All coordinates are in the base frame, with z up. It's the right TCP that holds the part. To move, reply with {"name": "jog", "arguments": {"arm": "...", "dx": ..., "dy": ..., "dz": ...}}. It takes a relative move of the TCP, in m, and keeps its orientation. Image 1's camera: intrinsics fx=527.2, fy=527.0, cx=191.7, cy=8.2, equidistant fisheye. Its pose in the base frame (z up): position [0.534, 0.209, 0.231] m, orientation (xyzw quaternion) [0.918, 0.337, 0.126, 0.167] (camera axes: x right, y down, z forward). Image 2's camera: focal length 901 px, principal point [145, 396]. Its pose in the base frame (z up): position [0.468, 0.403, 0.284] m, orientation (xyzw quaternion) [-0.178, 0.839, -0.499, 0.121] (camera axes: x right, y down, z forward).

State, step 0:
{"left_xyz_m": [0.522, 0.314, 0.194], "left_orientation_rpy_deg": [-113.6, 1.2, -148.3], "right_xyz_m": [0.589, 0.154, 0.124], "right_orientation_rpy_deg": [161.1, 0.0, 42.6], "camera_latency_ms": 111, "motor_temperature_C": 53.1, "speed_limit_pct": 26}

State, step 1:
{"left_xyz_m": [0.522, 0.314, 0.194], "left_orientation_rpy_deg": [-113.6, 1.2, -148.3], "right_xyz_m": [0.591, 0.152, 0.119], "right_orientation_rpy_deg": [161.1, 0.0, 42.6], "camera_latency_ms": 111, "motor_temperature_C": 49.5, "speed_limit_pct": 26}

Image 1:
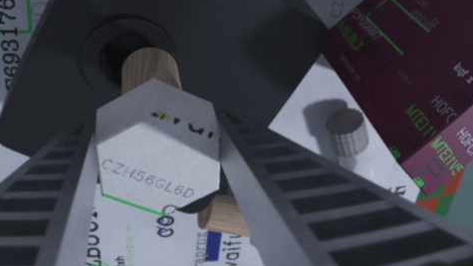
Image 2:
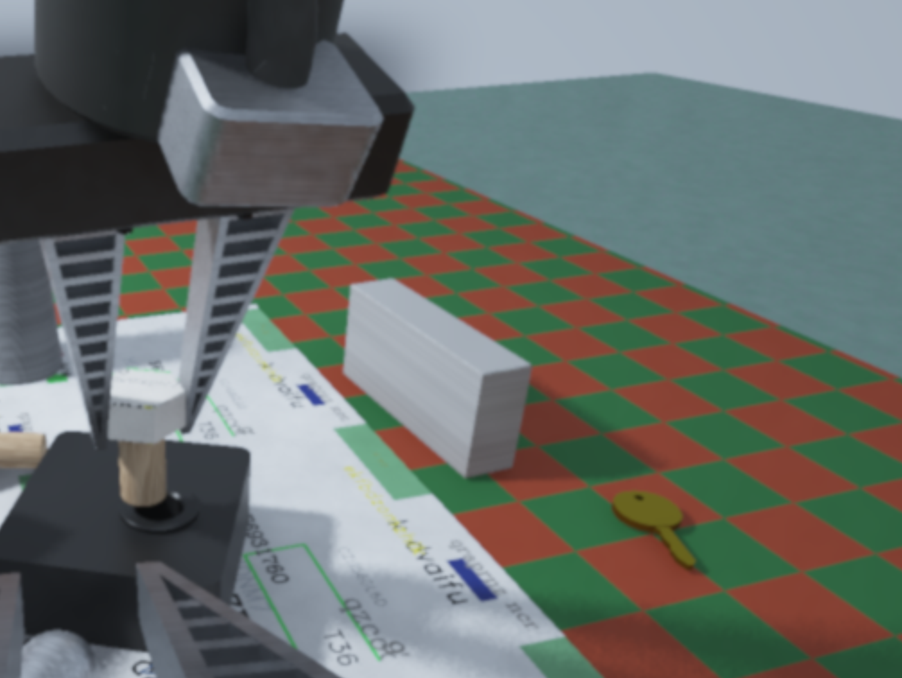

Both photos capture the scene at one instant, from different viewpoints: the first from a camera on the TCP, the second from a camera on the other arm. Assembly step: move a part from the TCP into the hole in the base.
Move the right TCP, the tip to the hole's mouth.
{"name": "jog", "arguments": {"arm": "right", "dx": -0.004, "dy": -0.005, "dz": -0.007}}
